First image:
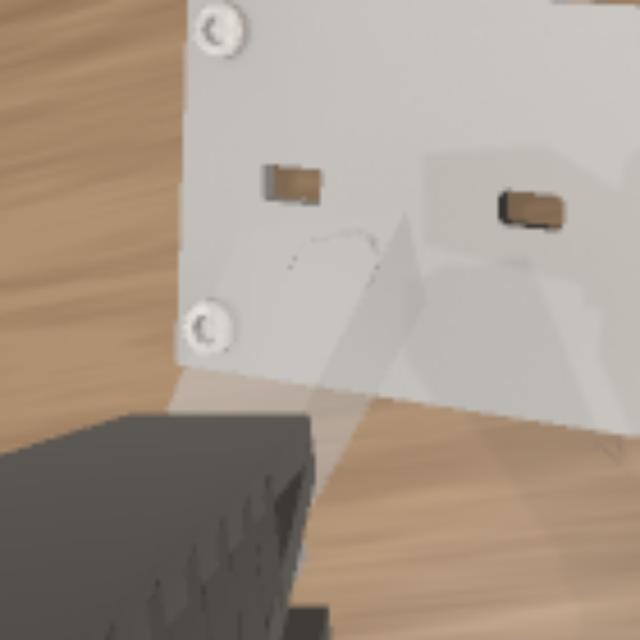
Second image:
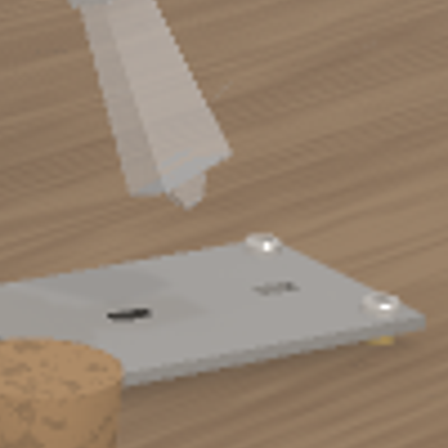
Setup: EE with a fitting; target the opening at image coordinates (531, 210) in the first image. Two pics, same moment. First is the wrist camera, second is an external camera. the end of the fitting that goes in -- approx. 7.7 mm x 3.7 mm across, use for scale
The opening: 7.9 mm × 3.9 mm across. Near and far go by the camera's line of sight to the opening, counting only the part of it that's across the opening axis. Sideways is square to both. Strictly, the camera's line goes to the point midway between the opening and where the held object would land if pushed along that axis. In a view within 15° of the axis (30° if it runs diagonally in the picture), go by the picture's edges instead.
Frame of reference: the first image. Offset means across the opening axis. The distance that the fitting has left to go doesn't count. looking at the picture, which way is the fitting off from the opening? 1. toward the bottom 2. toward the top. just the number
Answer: 2
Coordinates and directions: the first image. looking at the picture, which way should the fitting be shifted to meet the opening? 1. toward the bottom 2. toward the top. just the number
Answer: 1
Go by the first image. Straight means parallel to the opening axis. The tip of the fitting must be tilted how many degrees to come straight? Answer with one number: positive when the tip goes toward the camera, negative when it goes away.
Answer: +9°
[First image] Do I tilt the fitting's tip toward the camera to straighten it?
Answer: Yes.
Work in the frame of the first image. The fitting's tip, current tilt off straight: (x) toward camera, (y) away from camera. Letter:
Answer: y
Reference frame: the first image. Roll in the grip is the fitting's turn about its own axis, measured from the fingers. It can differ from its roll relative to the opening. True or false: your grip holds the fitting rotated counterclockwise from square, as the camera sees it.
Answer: True
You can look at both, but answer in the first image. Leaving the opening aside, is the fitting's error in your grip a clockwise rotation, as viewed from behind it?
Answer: No
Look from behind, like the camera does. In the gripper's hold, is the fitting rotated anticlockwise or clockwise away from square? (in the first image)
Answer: It's rotated anticlockwise by 8 degrees.
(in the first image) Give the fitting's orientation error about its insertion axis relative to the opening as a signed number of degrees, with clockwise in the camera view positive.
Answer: -8°
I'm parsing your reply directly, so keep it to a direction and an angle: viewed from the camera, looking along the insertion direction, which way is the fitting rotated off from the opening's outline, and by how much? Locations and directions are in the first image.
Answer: counterclockwise 8°
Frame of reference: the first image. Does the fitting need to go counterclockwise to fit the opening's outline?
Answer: No
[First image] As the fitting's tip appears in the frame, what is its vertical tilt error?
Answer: Tip tilted up
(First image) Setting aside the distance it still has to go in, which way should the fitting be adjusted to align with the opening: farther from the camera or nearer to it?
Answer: Nearer
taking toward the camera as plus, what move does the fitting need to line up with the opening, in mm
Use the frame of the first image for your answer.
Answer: +11 mm
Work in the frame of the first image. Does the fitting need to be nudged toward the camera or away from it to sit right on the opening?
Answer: Toward it
